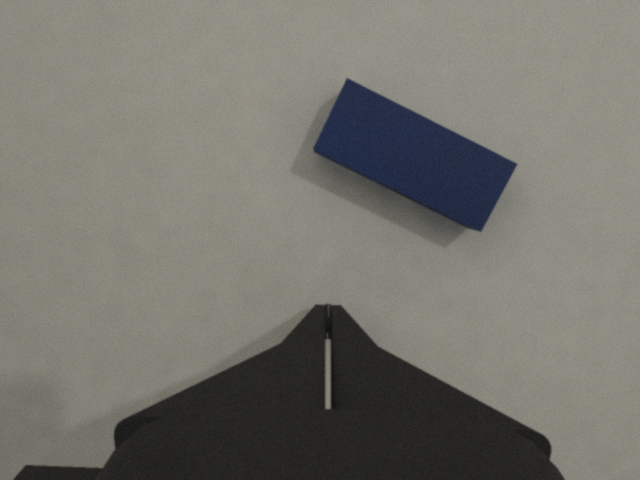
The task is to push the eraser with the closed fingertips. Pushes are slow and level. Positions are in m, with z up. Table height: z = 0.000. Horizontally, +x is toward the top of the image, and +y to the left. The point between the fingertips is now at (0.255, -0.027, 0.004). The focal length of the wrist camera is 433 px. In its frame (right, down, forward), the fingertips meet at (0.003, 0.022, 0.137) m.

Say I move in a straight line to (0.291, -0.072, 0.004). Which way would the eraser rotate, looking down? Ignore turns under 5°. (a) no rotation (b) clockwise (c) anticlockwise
c
